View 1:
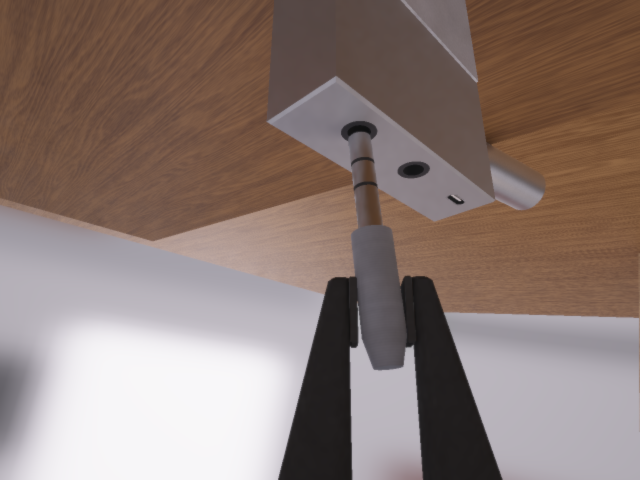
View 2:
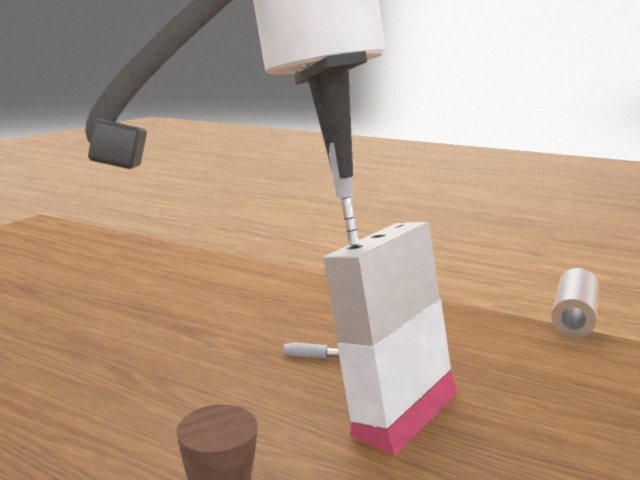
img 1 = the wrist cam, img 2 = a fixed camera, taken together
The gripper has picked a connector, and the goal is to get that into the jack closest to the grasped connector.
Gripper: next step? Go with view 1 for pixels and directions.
Tilt the connector's rear end 4° left, pivoting on its tip. Then push it straight in.
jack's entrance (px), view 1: (359, 132)
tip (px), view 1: (359, 136)
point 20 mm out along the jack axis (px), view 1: (361, 195)
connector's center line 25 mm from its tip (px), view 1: (369, 216)
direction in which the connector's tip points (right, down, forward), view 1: [-0.07, -0.91, 0.40]
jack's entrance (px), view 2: (354, 247)
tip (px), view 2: (354, 245)
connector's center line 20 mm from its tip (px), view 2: (348, 213)
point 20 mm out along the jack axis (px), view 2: (349, 215)
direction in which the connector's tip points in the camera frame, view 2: [0.19, 0.98, 0.10]
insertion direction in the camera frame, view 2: [0.17, 0.97, 0.17]
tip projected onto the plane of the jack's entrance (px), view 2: (354, 247)
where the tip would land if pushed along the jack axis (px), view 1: (358, 132)
